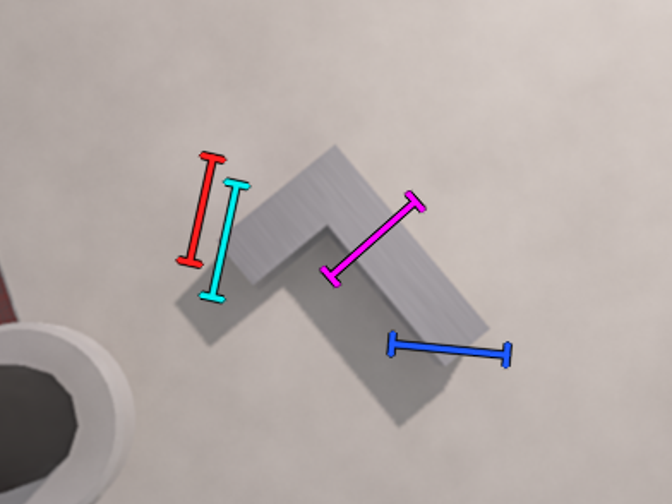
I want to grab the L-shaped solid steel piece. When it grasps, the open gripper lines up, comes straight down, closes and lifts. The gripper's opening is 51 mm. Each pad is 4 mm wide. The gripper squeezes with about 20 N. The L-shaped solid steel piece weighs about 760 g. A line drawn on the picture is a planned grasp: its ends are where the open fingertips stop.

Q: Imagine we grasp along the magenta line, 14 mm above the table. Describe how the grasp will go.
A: It's held firmly, and lifts cleanly.
